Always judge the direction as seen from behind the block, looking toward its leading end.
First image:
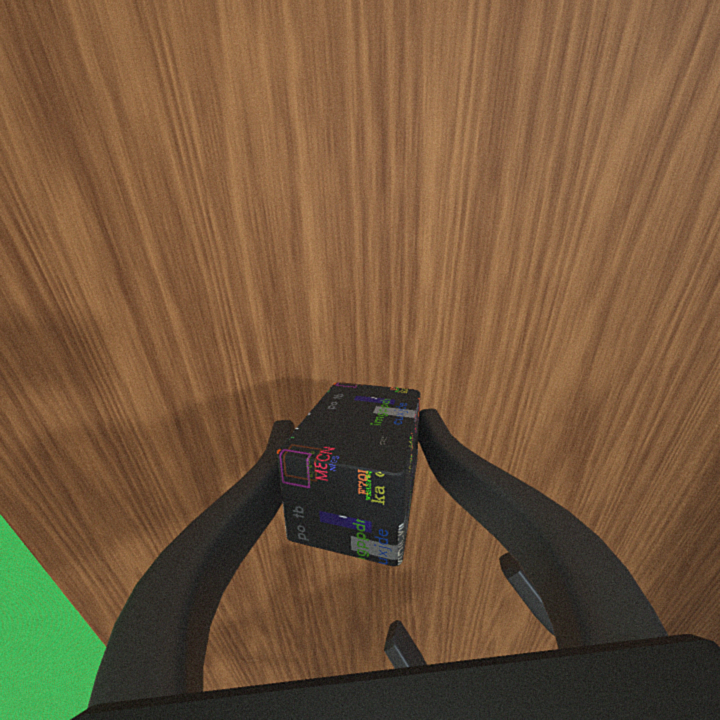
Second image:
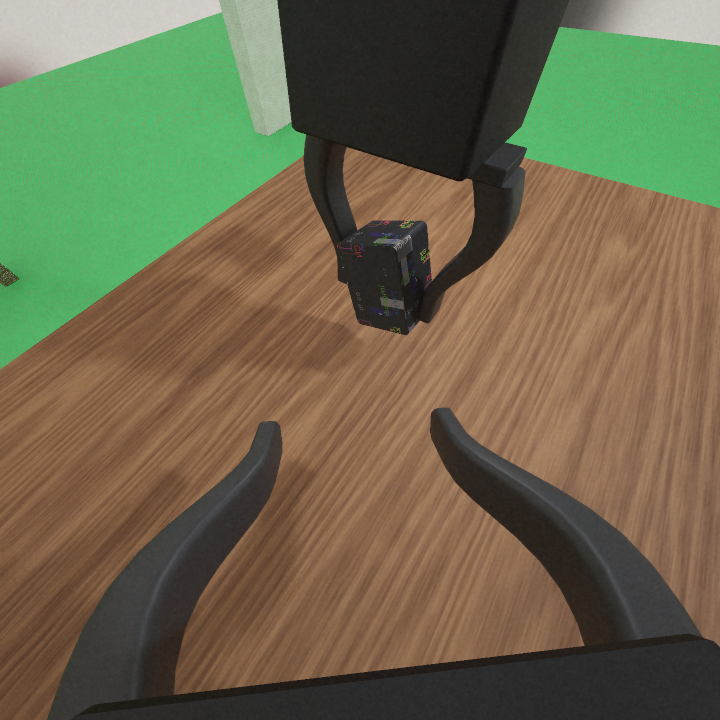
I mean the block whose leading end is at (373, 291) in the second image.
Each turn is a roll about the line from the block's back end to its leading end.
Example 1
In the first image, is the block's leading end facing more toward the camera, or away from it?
Away
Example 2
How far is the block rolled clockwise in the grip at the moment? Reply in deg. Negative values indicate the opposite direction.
+20
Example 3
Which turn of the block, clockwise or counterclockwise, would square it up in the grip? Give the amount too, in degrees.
20 deg counterclockwise
